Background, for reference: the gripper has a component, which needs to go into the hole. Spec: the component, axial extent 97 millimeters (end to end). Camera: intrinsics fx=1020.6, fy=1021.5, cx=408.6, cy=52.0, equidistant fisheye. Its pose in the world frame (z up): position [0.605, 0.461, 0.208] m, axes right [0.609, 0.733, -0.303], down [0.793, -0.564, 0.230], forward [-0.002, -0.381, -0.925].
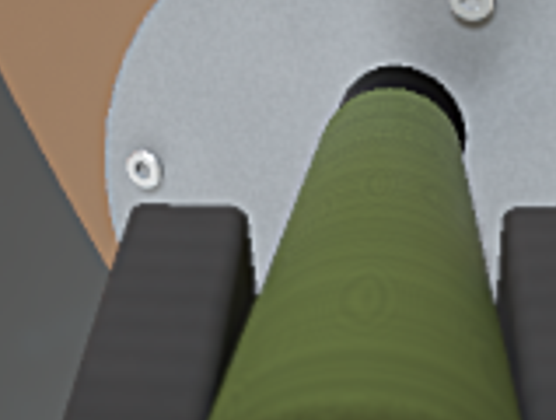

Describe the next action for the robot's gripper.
Swing the component's tail end 18° left and 6° toward the bottom of the picture, pivoting on its leading end. Shift the component 2.1 mm left. Then slide it straight in.

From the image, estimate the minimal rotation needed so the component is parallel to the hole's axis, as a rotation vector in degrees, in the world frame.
[18, -6, 0]

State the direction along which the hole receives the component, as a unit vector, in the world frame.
[0.00, 0.00, -1.00]

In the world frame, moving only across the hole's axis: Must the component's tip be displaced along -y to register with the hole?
Yes

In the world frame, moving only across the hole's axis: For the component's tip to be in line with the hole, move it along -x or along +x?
-x
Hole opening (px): (400, 131)
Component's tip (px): (389, 159)
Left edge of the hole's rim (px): (336, 124)
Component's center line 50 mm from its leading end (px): (375, 335)
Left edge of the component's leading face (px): (317, 156)
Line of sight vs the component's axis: 14°
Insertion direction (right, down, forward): [0.30, -0.23, 0.92]
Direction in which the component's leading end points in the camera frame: [0.00, -0.13, 0.99]
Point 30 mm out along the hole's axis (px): (303, 224)
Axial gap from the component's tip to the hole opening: 10.3 mm
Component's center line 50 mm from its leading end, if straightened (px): (165, 383)
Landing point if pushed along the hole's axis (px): (416, 132)
